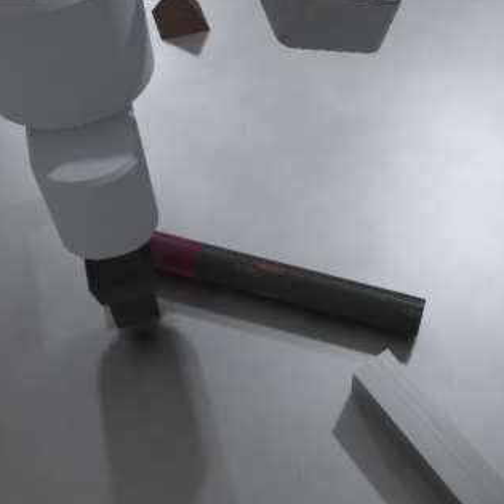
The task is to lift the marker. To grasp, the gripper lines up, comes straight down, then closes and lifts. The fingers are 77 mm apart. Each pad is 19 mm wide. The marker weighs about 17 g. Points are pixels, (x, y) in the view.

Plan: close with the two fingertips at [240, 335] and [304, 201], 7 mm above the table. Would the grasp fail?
No
